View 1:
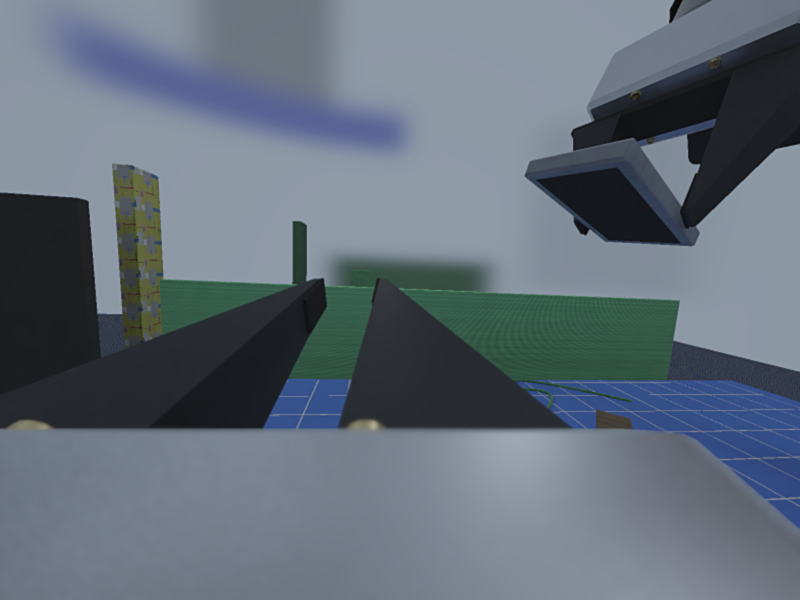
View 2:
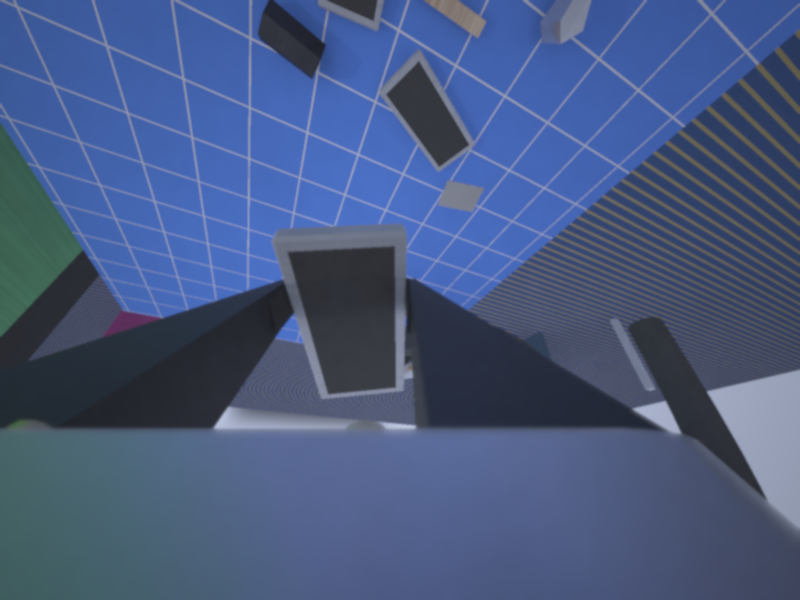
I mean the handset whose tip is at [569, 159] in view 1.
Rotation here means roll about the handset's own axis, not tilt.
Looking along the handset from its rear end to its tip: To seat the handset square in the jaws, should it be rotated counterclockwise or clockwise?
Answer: Clockwise
